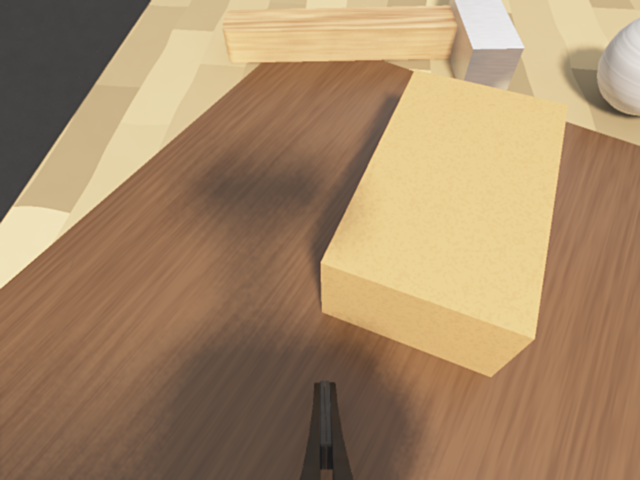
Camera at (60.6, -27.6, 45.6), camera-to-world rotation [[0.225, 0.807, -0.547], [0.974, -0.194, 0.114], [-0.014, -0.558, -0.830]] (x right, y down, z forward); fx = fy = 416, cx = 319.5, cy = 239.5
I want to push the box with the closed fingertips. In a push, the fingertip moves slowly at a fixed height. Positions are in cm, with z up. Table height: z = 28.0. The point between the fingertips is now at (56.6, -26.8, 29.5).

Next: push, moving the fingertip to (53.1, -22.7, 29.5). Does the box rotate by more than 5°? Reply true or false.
false
